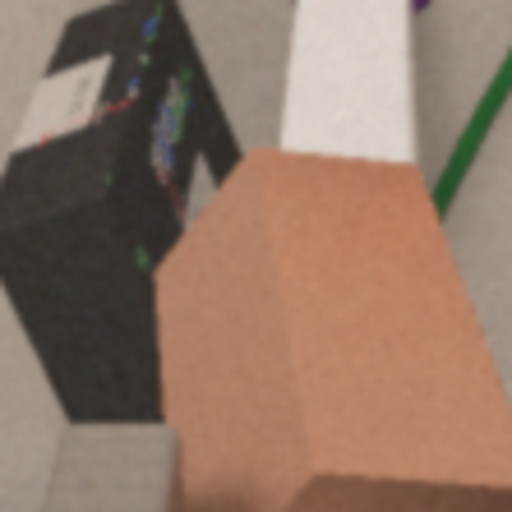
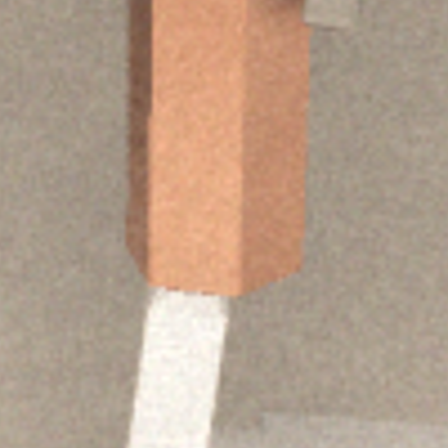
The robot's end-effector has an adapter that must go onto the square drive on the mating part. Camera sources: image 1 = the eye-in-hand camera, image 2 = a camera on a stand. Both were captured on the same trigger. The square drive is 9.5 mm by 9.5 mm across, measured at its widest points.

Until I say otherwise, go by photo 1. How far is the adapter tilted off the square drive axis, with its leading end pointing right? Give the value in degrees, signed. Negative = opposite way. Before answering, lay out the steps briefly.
Leading end at [315, 285]
30 mm back along its center line: [363, 497]
If it were straight, that would be at [301, 500]
The difference has a component of 62.2 px right
At about 18.04 px/mm, that's 62.2 / 18.04 = 3.4 mm
Its tail end leans asin(3.4 / 30) = 7° that way, so its leading end points left
Answer: -7

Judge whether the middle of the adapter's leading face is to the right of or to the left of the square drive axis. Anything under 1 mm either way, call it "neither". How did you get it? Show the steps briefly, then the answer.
Leading end at [315, 285], square drive at [349, 256]
Gap along the axis ≈ 3.1 mm
Pushed straight on, it lands at [316, 267]
Its miss has a component of 32.1 px left
Scale that way ≈ 14.64 px/mm
Offset = 32.1 / 14.64 = 2.2 mm
Answer: Left

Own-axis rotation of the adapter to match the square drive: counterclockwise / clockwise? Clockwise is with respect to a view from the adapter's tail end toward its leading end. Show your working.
Across its leading end, its midline runs from [165, 271] to [462, 298]
Matched to the square drive, that would run from [166, 305] to [463, 265]
So it's rolled about 14° clockwise
Answer: Counterclockwise

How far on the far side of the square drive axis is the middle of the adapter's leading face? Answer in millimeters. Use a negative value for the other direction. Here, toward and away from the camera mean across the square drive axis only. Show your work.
Photo 1: leading end at [315, 285], square drive at [349, 256]
Photo 2: leading end at [213, 260], square drive at [190, 282]
Let g be the gap along the axis, d the offset away from photo 1's camera, and s the offset to the right in photo 1
s ≈ -2.2 mm
In photo 1 it looks 2.0 mm out along the axis: 0.38 g + 0.92 d + 0.02 s = 2.0
In photo 2 it looks 3.1 mm out along the axis: 0.9 g + 0.44 d + 0.05 s = 3.1
Solving: g = 3.1 mm, d = 0.9 mm
Answer: +0.9

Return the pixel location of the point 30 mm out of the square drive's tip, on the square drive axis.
[342, 461]

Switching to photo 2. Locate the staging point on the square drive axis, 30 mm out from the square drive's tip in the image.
[224, 53]

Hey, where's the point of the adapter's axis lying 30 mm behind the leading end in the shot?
[218, 26]

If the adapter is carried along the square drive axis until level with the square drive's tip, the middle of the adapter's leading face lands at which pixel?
[210, 283]
